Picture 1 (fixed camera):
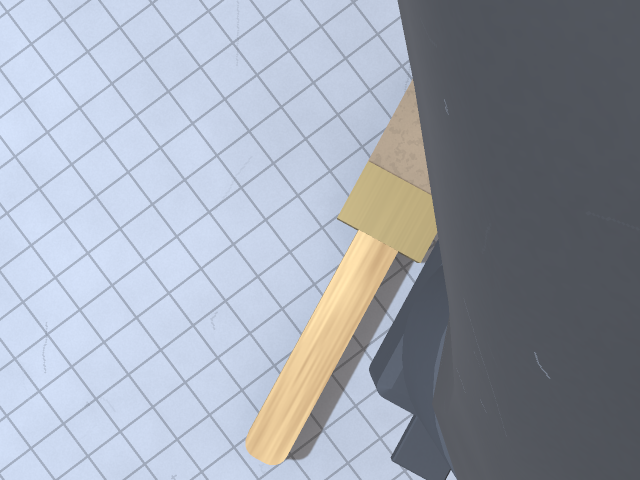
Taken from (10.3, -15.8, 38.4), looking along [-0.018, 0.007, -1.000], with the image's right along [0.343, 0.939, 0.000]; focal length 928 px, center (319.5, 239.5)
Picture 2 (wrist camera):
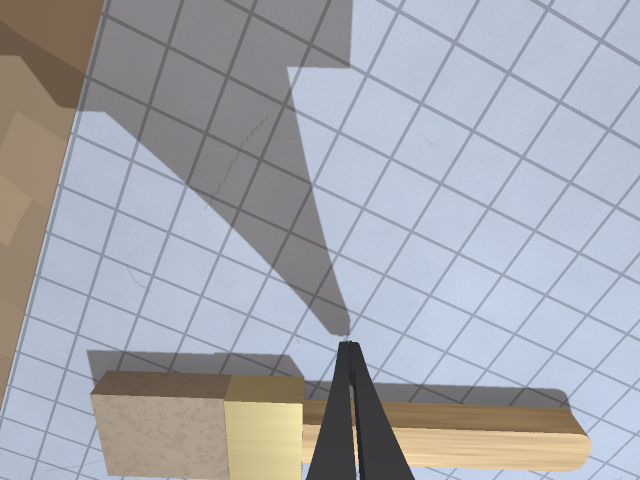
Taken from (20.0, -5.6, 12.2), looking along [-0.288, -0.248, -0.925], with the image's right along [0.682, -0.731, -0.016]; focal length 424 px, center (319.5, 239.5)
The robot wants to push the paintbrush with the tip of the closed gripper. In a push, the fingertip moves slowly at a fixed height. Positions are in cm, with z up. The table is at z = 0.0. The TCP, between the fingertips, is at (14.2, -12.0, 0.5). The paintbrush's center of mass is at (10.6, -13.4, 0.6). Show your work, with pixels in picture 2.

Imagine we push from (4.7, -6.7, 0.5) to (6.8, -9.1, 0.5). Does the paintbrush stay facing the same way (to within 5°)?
Center of mass: (305, 430)
Path: (62, 419) to (151, 422)
The line of the push goes through the center of mass.
That leaves almost no lever to turn it.
Answer: Yes.
